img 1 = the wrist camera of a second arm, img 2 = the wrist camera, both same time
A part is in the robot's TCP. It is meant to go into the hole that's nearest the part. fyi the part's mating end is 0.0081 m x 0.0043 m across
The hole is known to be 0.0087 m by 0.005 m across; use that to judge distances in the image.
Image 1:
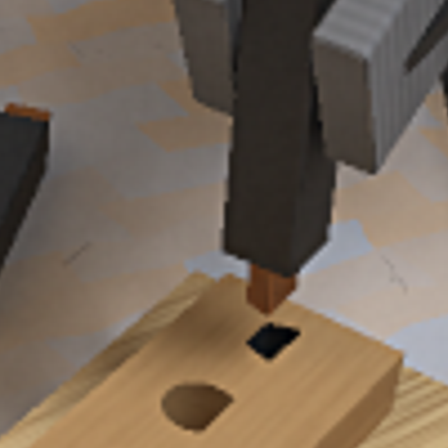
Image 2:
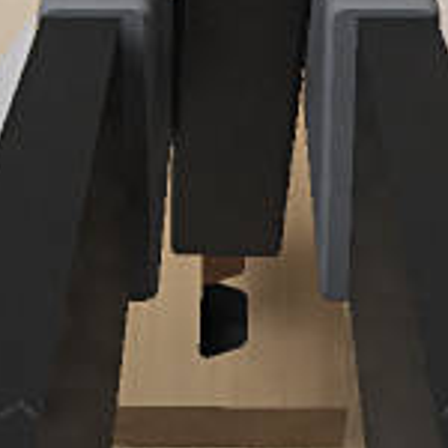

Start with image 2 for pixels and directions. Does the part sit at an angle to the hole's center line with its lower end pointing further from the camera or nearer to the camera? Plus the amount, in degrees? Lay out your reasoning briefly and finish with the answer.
If it were straight, the part would be seen about 29° from end-on
It's seen about 30° from end-on
Its upper end leans 30 - 29 = 1° further from the camera, so its lower end points nearer to the camera
So: nearer, 1°

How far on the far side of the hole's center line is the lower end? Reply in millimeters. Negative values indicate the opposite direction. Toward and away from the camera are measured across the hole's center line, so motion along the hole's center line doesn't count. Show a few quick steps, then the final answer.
Image 2: lower end at (223, 250), hole at (223, 318)
Image 1: lower end at (269, 297), hole at (271, 339)
Let g be the gap along the axis, d the offset away from image 2's camera, and s the offset to the right in image 2
s ≈ 0.0 mm
In image 2 it looks 6.6 mm out along the axis: 0.44 g + 0.9 d = 6.6
In image 1 it looks 5.4 mm out along the axis: 0.8 g - 0.56 d + 0.23 s = 5.4
Solving: g = 8.9 mm, d = 3.0 mm
So: 3.0

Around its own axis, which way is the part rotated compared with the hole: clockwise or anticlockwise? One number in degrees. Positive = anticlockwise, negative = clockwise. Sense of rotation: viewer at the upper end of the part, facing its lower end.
1

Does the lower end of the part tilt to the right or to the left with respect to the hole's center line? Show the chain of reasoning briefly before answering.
Lower end at (223, 250)
30 mm back along its center line: (235, 69)
If it were straight, that would be at (220, 74)
The difference has a component of 15.1 px to the right
At about 11.67 px/mm, that's 15.1 / 11.67 = 1.3 mm
Its upper end leans asin(1.3 / 30) = 2° that way, so its lower end points to the left
So: left
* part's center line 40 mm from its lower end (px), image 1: (298, 24)
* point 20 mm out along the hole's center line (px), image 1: (291, 216)
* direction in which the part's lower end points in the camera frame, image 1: [-0.06, 0.75, 0.66]
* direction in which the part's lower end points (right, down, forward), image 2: [-0.04, 0.71, 0.71]
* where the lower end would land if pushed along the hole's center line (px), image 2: (223, 292)
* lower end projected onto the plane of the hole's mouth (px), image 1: (260, 350)

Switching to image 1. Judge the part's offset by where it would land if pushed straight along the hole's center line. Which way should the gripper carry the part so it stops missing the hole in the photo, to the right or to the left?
It should carry it to the right.

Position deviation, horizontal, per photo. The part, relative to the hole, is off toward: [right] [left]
Left
